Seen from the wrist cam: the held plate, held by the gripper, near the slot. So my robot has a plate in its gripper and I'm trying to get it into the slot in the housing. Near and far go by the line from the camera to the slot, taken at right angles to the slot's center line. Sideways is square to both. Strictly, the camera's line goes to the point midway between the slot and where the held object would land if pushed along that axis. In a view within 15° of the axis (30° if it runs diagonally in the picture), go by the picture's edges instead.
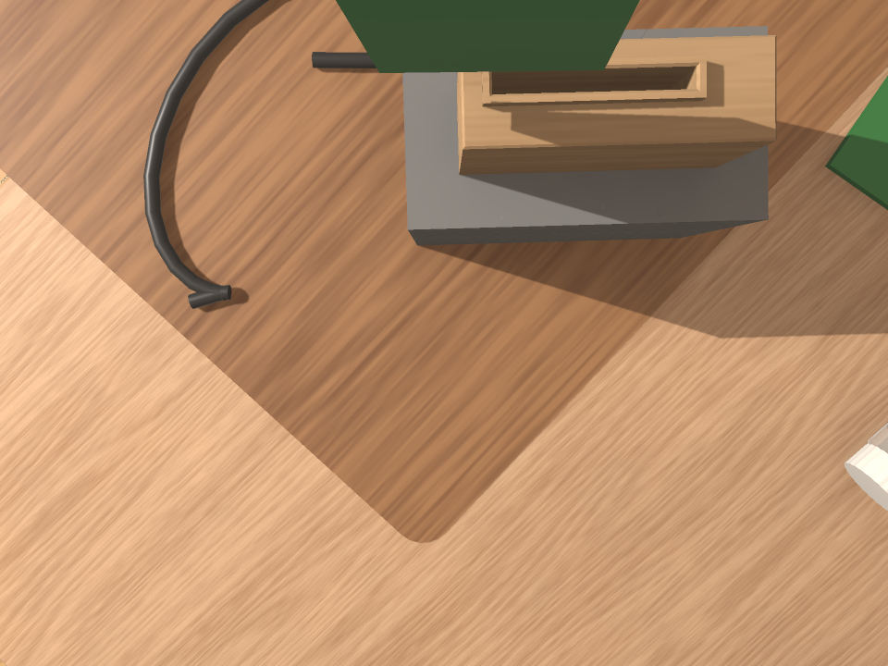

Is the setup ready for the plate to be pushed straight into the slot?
No. Tilt the plate's top 3 deg right and 3 deg away from the camera, pivoting on its leading end. Move the plate 23.7 mm right and 12.1 mm away from the camera. Then guide it straight in.

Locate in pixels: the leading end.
(490, 60)

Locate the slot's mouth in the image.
(594, 79)

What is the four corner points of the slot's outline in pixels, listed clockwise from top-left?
(491, 70), (697, 65), (697, 88), (492, 93)

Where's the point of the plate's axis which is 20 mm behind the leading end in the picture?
(489, 34)

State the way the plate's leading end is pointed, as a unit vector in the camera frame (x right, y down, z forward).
[0.06, -0.08, 1.00]

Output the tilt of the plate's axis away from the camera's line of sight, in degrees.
14 deg

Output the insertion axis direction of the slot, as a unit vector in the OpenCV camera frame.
[-0.01, -0.06, 1.00]

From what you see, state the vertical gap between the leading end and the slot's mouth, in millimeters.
18.7 mm

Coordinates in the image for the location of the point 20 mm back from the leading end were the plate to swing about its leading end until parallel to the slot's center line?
(497, 32)
